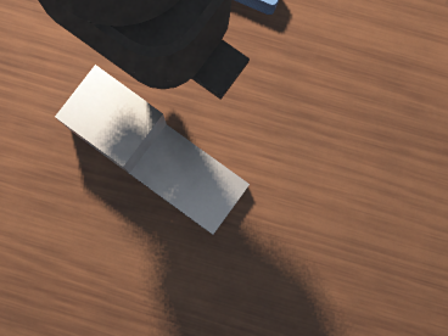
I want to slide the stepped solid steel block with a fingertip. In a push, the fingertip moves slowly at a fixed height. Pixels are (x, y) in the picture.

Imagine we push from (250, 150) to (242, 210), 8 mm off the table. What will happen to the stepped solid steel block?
It slides, and turns clockwise by about 15° (seen from above).
